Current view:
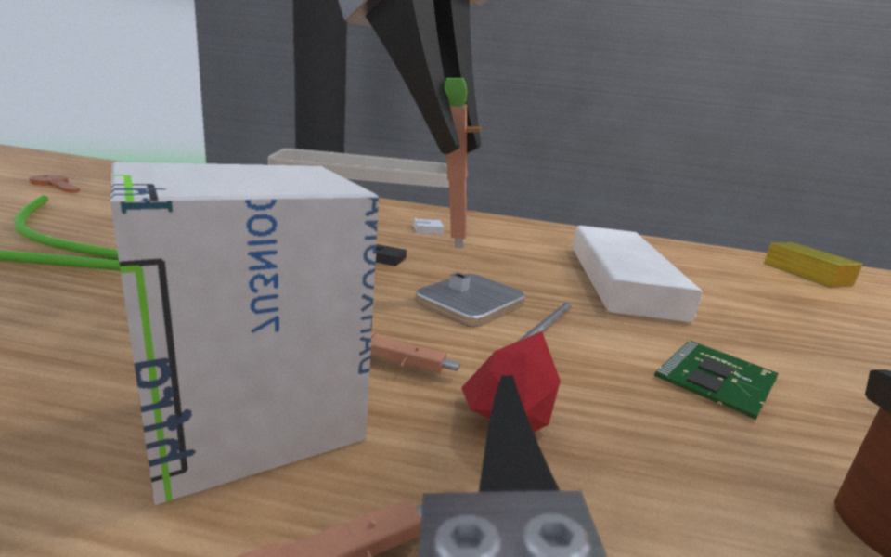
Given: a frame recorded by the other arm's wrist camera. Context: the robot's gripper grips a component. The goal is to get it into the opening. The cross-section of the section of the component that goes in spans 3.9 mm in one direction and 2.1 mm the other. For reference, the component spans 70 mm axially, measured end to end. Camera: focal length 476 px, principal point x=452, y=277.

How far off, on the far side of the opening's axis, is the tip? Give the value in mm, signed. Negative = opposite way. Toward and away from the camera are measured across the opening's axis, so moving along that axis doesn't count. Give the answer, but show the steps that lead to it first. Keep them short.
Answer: Tip at x=459, y=247, opening at x=460, y=275
Gap along the axis ≈ 13.6 mm
Pushed straight in, it lands at x=455, y=275
Its miss has a component of 0.5 px towards the camera
Scale that way ≈ 0.75 px/mm
Offset = 0.5 / 0.75 = 0.7 mm
So: -0.7

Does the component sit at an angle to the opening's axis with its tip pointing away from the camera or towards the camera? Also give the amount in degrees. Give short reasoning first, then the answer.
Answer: If it were straight, the component would be seen about 73° from end-on
It's seen about 63° from end-on
Its back end leans 73 - 63 = 10° towards the camera, so its tip points away from the camera
So: away, 10°

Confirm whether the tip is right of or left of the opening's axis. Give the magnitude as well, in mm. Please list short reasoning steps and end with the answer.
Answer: Tip at x=459, y=247, opening at x=460, y=275
Gap along the axis ≈ 13.6 mm
Pushed straight in, it lands at x=455, y=275
Its miss has a component of 4.5 px left
Scale that way ≈ 2.19 px/mm
Offset = 4.5 / 2.19 = 2.1 mm
So: left, 2.1 mm

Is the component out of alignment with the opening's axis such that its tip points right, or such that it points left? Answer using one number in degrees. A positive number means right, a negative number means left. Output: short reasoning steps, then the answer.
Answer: Tip at x=459, y=247
50 mm back along its center line: x=456, y=133
If it were straight, that would be at x=472, y=130
The difference has a component of 15.6 px left
At about 2.49 px/mm, that's 15.6 / 2.49 = 6.3 mm
Its back end leans asin(6.3 / 50) = 7° that way, so its tip points right
So: 7
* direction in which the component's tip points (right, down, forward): [0.03, 0.86, 0.50]
